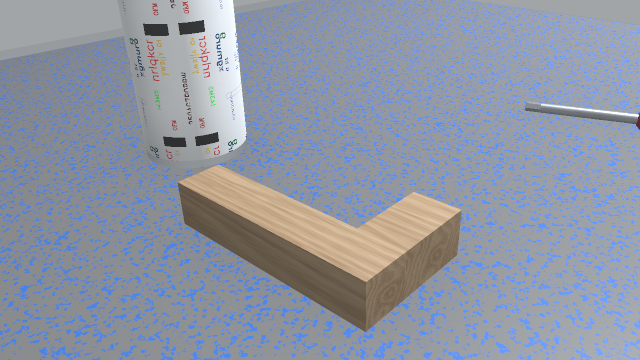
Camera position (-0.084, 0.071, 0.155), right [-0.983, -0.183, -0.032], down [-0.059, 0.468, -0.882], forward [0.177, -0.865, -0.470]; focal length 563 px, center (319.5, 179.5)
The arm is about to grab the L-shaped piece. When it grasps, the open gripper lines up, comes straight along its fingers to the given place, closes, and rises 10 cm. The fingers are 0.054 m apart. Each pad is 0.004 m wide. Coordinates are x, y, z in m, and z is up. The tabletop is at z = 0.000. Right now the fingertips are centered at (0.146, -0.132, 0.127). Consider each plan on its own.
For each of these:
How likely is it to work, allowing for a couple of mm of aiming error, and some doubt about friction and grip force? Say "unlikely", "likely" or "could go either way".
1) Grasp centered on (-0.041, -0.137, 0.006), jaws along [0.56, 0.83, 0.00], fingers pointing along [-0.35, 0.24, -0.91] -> likely
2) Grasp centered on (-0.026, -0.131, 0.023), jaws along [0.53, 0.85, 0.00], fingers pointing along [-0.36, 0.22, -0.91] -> could go either way
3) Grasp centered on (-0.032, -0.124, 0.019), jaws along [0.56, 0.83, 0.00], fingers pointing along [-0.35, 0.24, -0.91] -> likely
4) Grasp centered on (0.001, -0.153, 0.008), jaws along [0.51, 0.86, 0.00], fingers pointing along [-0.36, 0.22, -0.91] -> likely
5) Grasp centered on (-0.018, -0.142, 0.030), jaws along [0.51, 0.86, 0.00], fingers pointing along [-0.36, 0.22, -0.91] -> unlikely
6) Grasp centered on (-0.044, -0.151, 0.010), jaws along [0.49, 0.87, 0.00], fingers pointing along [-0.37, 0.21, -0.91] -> unlikely
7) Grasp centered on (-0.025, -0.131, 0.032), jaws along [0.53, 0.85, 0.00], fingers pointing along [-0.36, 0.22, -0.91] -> unlikely
